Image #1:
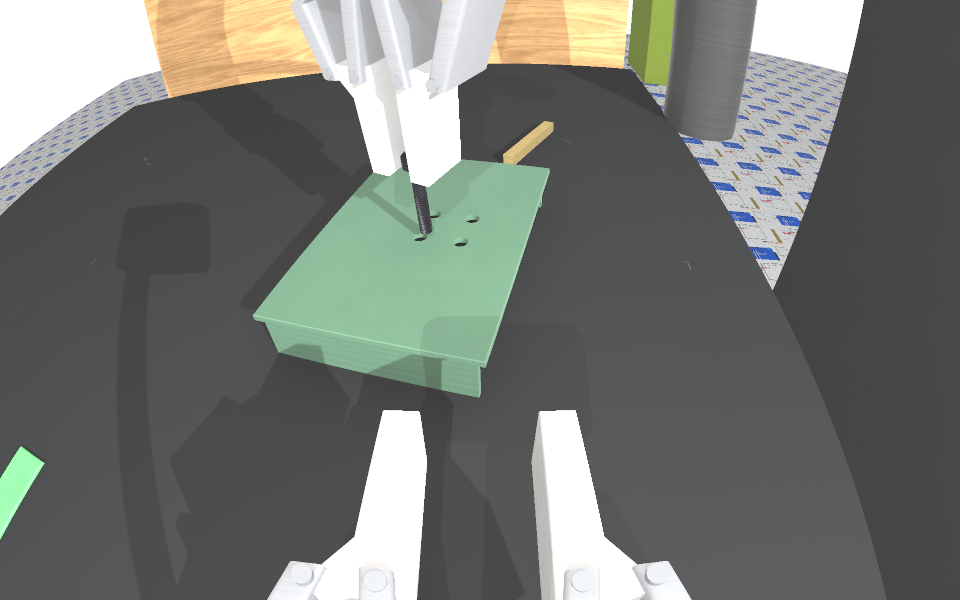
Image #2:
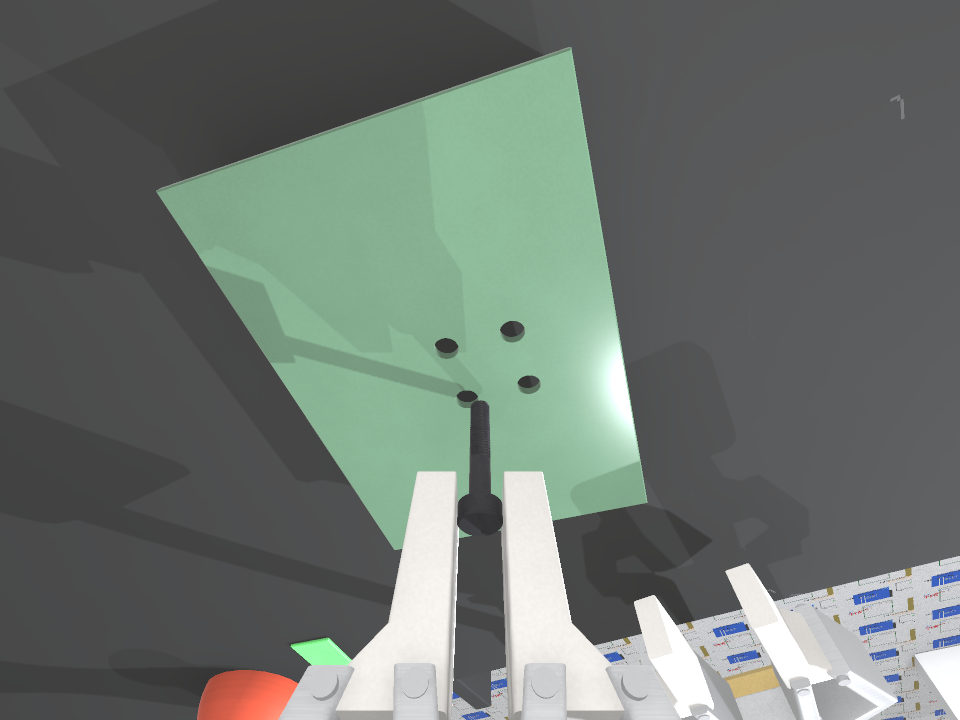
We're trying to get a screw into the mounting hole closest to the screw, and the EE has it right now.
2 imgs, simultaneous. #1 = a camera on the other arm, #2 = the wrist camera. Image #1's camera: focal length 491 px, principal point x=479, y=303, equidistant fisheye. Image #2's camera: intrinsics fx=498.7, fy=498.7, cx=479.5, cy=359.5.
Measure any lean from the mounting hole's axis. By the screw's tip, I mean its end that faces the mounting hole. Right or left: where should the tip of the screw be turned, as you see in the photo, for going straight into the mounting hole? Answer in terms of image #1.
left
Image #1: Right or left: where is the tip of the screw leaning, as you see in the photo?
right
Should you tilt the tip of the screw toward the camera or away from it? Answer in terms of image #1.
toward
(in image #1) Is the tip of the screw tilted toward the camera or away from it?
away
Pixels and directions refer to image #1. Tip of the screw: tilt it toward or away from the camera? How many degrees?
Toward, 3°
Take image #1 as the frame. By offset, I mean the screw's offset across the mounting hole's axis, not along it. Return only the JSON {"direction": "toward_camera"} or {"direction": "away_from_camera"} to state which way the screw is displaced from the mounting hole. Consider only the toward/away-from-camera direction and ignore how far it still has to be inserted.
{"direction": "toward_camera"}
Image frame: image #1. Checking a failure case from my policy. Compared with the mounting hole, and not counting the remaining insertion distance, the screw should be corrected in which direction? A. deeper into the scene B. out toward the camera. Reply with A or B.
A
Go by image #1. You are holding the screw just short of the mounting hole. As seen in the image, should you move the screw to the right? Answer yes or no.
No
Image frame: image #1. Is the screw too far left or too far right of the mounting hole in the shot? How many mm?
Right, 4 mm
